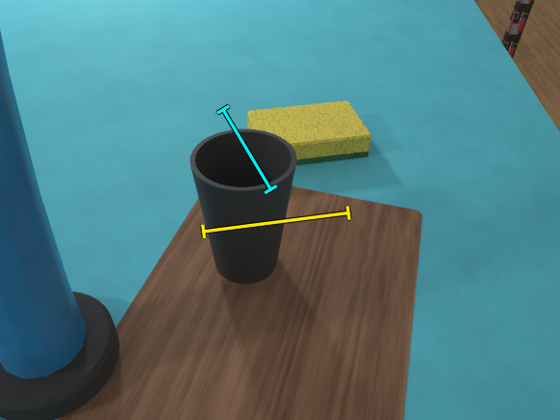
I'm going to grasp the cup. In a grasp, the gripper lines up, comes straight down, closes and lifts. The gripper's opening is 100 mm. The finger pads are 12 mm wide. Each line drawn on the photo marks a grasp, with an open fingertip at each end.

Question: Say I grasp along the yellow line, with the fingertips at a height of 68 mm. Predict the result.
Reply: It slips out as the fingers close.
